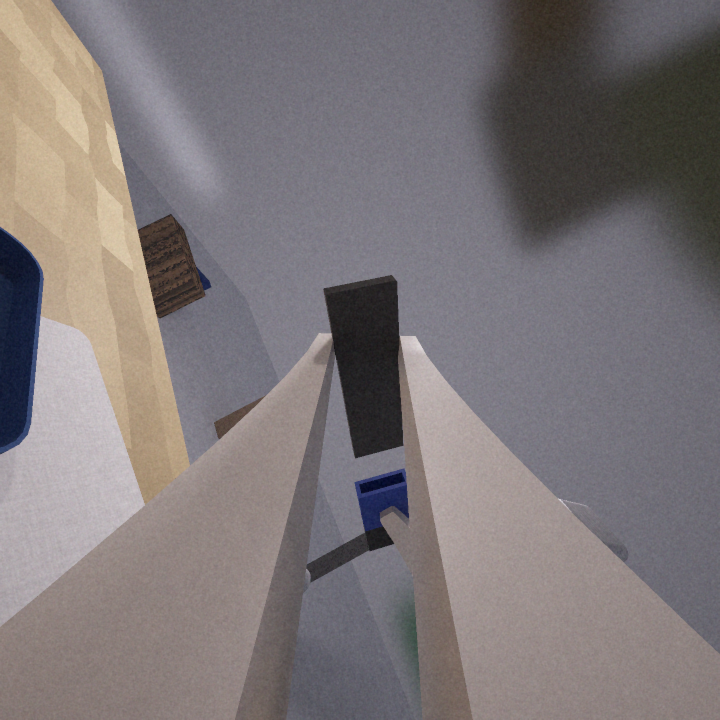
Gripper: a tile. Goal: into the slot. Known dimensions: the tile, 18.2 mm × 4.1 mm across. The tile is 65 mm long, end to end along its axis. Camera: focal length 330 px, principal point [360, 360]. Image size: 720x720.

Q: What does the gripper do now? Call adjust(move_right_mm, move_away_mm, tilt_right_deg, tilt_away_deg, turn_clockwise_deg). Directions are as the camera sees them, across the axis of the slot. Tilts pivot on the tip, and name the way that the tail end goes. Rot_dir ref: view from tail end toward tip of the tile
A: adjust(0.0, 0.1, 0, 0, 0)
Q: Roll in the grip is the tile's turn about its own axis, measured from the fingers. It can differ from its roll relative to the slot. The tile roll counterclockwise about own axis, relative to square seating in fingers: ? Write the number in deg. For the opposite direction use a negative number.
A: 16
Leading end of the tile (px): [377, 448]
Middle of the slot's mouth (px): [382, 482]
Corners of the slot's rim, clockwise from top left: [358, 484], [401, 472], [405, 481], [361, 493]
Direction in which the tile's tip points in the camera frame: [0.10, 0.79, 0.60]
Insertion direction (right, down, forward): [0.11, 0.79, 0.60]
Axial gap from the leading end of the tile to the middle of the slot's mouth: 0.0226 m
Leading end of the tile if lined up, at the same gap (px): [377, 447]
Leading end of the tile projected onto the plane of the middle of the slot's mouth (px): [382, 483]
